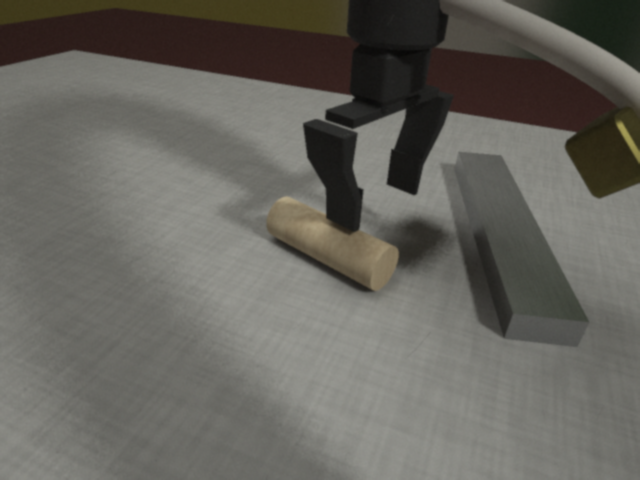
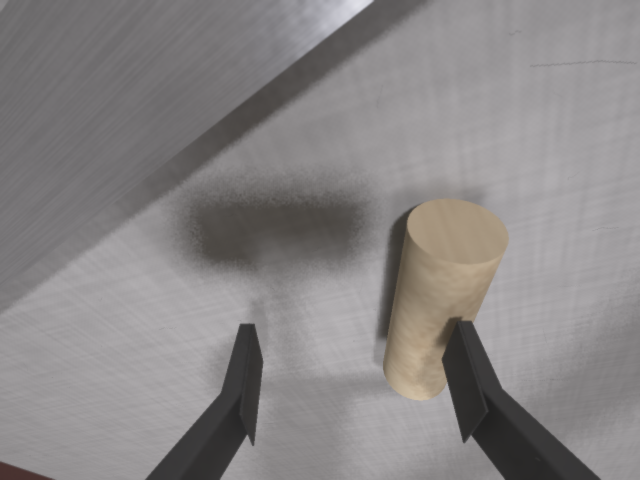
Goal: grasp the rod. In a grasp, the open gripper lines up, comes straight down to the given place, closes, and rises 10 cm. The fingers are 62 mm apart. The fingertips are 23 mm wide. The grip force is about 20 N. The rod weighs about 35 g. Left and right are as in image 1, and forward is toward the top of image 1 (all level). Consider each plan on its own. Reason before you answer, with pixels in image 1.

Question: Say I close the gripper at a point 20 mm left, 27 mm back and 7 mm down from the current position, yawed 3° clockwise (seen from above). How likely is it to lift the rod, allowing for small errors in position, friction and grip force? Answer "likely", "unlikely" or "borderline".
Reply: Open fingertips: (309, 255) and (376, 218)
Their height above the table: 26 mm
Way in: clear.
The fingers overlap it by 4 mm from their tips.
They meet a corner or a slope.
That's too steep for friction to hold.
Answer: unlikely

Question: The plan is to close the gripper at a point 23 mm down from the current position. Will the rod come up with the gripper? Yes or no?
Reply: Open fingertips: (342, 252) and (395, 218)
Their height above the table: 10 mm
Way in: a finger hits the rod at (358, 235).
Answer: No

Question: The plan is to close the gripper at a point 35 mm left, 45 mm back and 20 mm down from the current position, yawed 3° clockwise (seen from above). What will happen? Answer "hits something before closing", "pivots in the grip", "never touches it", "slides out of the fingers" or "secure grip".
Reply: Open fingertips: (281, 290) and (353, 248)
Their height above the table: 13 mm
Way in: a finger hits the rod at (370, 236).
Answer: hits something before closing

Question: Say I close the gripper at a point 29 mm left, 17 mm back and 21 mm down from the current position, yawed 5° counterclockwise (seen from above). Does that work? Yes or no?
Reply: Open fingertips: (299, 265) and (355, 224)
Their height above the table: 13 mm
Way in: clear.
The fingers overlap it by 17 mm from their tips.
Width at the pads: 30 mm
Once gripped, the pads press on it head-on.
Weight: about 35 g
Center of mass: (329, 240), 1 mm horizontally from the middle of where it's gripped
The pads can hold that.
Answer: Yes

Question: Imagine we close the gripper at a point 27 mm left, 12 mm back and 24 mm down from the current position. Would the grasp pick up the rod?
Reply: Open fingertips: (300, 264) and (360, 227)
Their height above the table: 9 mm
Way in: clear.
The fingers overlap it by 21 mm from their tips.
Width at the pads: 29 mm
Once gripped, the pads press on it head-on.
Weight: about 35 g
Center of mass: (329, 240), 1 mm horizontally from the middle of where it's gripped
The pads can hold that.
Answer: Yes.
